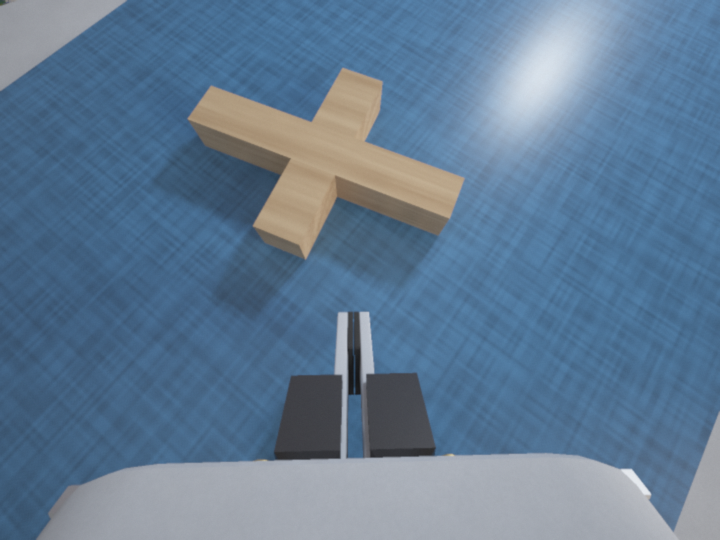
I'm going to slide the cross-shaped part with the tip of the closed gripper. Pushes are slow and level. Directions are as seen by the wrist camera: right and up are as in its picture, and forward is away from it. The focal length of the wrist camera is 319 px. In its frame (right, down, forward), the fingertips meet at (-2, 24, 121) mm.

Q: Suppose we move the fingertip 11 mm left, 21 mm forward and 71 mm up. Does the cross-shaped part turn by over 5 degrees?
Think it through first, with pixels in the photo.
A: The push goes from (353, 333) to (329, 166).
In the photo, it goes mostly up.
The center of mass is at (324, 160). Projected to the push's height, it's at (323, 154).
The push's line passes through the center of mass.
Pushing up, through the center of mass, slides it with almost no turn.
Answer: No
